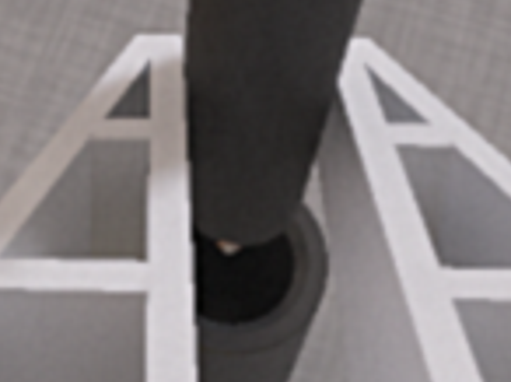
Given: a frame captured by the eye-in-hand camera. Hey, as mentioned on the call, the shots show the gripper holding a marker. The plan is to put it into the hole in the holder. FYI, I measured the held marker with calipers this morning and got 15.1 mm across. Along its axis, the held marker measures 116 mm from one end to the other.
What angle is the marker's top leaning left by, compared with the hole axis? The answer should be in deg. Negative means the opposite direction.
0.0
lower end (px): [228, 245]
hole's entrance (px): [231, 256]
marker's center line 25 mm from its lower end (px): [242, 166]
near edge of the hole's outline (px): [219, 319]
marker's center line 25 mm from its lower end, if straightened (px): [242, 166]
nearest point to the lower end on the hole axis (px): [232, 250]
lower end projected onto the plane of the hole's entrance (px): [227, 251]
